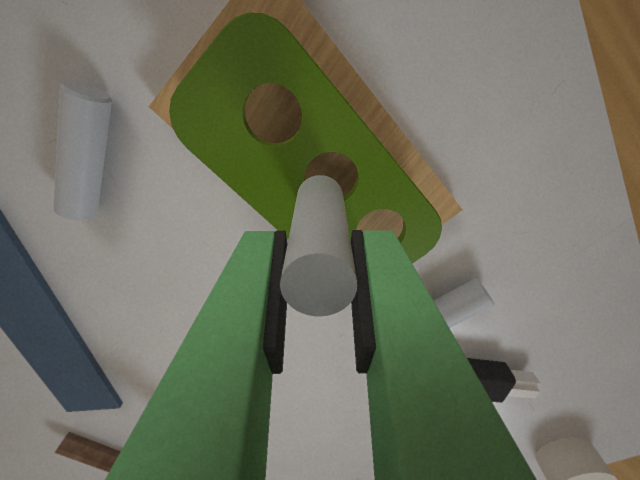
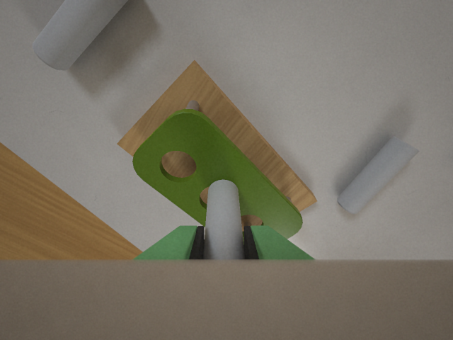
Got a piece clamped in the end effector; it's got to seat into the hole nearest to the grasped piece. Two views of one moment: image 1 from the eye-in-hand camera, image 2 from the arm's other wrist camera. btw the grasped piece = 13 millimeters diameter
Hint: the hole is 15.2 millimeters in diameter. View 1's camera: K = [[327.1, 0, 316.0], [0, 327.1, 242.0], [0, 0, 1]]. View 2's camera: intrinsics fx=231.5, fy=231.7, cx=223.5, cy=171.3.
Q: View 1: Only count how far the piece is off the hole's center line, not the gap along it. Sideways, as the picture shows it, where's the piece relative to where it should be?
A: Too far left
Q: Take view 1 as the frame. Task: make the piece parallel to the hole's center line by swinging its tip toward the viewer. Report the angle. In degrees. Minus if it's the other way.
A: 1
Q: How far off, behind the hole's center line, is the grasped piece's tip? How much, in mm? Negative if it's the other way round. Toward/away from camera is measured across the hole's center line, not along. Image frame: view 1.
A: 4.8
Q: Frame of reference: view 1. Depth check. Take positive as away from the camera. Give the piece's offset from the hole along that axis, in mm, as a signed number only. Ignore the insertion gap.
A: +4.8
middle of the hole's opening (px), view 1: (331, 179)
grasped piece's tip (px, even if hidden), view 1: (320, 196)
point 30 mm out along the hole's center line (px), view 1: (336, 227)
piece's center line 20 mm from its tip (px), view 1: (319, 226)
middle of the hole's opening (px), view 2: (216, 199)
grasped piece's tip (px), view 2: (223, 190)
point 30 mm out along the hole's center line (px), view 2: (213, 255)
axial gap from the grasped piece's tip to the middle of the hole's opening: 0.3 mm
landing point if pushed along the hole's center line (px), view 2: (223, 190)
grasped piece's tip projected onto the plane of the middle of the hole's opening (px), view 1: (320, 196)
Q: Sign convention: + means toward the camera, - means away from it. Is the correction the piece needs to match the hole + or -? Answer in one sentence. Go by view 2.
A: The correction is -.
